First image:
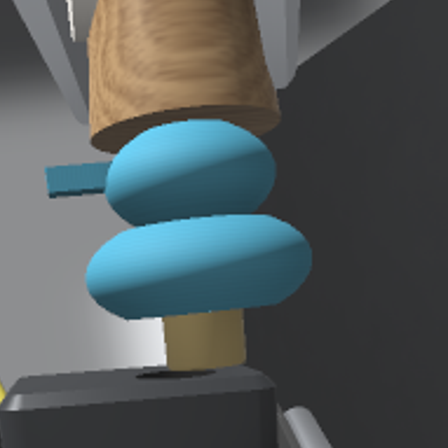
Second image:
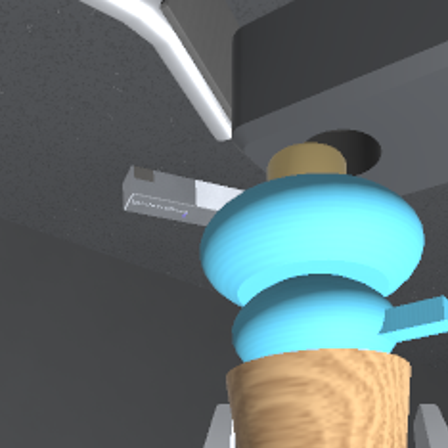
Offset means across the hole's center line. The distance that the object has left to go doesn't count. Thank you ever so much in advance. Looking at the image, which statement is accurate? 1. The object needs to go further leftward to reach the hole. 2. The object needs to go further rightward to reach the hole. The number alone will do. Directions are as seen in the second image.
2

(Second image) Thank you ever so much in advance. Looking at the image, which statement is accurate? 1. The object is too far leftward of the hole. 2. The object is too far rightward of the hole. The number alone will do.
1

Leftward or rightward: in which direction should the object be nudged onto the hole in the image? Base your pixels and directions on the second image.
Rightward

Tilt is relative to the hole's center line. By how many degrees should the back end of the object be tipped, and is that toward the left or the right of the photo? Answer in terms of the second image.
3°, toward the left.
